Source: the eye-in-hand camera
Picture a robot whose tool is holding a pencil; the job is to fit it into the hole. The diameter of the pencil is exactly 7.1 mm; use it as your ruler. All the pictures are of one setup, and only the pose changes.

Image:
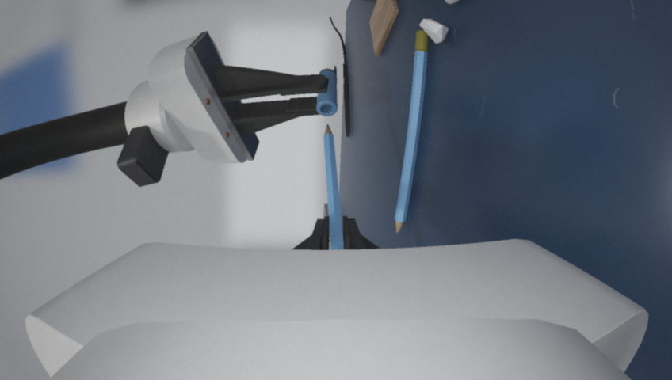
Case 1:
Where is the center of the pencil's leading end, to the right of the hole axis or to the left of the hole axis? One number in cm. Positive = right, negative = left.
0.05
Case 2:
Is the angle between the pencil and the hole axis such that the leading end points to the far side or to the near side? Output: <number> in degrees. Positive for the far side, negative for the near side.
0
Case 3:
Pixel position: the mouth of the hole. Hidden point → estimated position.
[327, 109]
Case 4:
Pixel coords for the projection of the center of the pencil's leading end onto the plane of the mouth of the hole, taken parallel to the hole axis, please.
[327, 120]

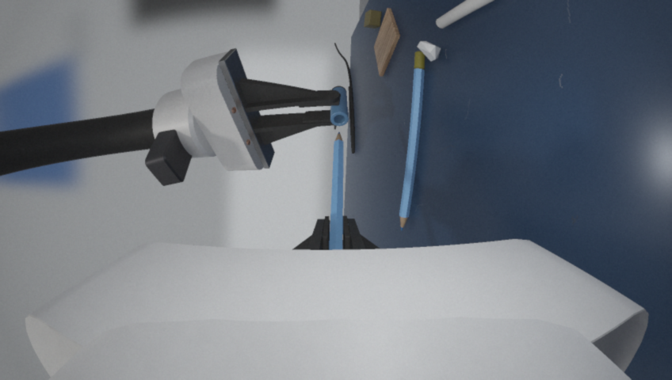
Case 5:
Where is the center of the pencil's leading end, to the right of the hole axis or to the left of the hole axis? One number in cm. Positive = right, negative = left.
-0.05
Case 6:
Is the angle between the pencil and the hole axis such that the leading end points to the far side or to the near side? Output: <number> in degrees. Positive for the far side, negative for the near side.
0
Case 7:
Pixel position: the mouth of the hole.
[339, 119]
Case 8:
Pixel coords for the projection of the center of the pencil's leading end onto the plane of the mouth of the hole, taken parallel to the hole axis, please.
[338, 115]

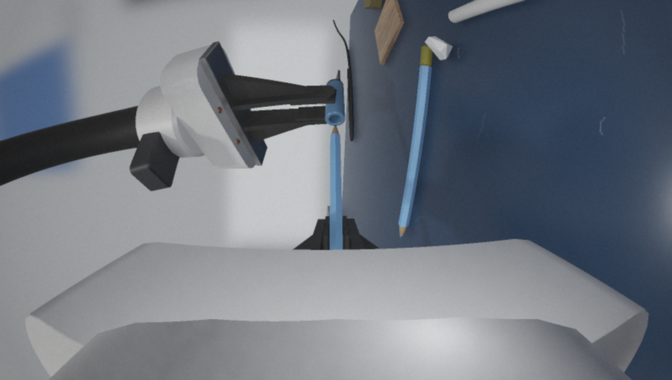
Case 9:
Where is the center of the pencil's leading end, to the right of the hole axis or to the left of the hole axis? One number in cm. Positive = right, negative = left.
0.00
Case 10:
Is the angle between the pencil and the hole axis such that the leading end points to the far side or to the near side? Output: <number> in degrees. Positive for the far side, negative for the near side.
0
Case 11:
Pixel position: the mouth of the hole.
[335, 119]
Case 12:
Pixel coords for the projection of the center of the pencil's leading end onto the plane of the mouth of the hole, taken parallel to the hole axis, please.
[335, 119]

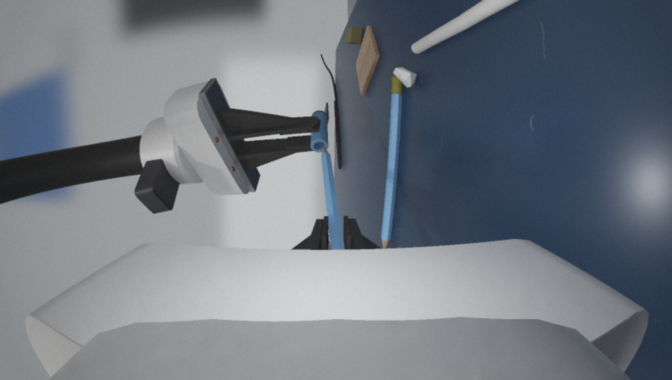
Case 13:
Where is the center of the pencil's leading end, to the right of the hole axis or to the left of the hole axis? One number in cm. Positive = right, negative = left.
0.36
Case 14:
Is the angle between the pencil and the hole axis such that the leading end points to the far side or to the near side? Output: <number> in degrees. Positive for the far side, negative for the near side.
10
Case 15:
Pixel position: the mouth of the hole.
[319, 146]
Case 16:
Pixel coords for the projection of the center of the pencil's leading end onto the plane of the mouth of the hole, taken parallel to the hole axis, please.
[324, 139]

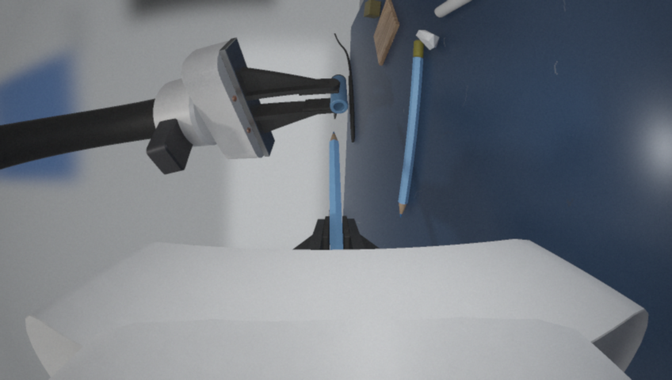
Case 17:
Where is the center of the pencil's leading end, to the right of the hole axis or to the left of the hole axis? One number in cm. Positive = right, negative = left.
-0.40
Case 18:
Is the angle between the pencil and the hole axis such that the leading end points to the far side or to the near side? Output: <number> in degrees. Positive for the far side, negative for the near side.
2
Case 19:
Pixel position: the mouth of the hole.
[339, 107]
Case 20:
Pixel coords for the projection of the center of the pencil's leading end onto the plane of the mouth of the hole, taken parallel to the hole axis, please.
[333, 108]

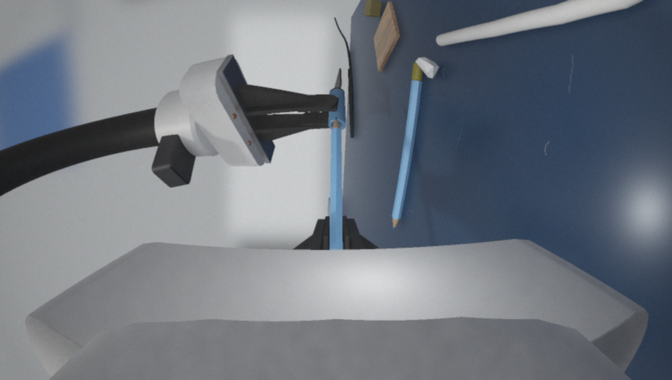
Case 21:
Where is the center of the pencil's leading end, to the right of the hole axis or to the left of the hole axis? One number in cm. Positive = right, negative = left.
-0.06
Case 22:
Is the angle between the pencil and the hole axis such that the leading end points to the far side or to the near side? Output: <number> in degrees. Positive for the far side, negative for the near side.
-3
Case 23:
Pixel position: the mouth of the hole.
[337, 125]
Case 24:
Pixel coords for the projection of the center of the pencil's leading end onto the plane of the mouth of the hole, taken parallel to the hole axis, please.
[336, 97]

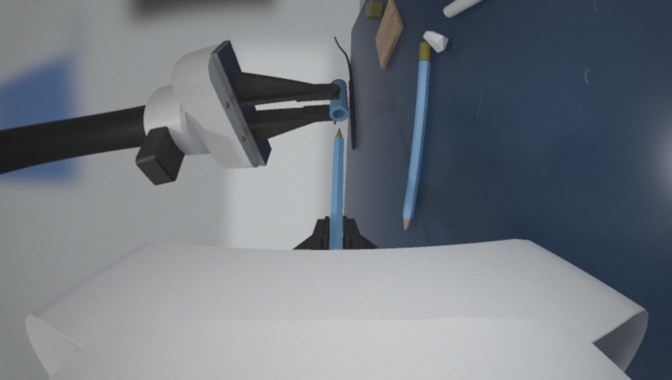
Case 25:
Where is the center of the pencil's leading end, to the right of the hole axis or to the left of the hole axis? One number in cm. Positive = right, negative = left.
-0.03
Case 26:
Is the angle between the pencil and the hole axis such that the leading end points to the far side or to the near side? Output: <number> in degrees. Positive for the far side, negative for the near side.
-2
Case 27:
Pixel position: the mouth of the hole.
[339, 114]
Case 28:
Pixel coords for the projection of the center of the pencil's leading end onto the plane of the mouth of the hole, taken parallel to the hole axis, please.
[339, 117]
